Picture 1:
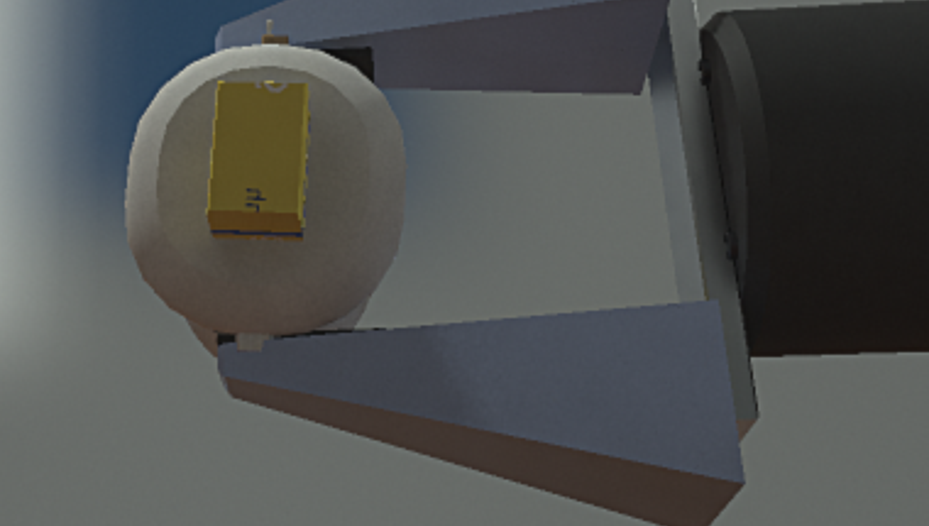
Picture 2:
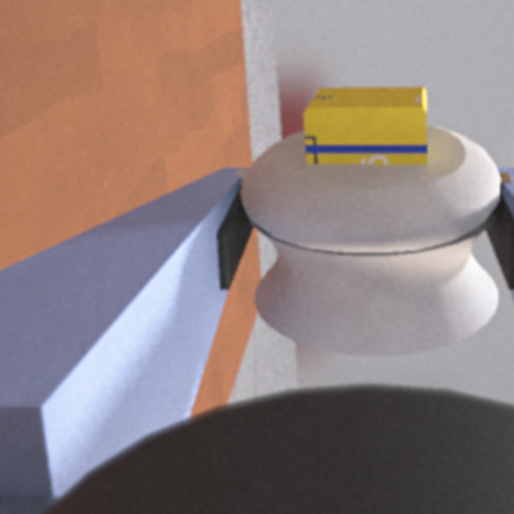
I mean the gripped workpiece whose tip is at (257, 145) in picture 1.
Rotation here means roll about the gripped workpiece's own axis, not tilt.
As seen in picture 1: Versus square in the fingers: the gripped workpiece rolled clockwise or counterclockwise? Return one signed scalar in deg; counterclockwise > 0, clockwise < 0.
-5
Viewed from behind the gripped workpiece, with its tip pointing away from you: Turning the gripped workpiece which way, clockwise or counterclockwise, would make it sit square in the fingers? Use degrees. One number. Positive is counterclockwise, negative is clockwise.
-5
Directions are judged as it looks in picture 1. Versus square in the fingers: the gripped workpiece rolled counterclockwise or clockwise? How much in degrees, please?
clockwise, 5°
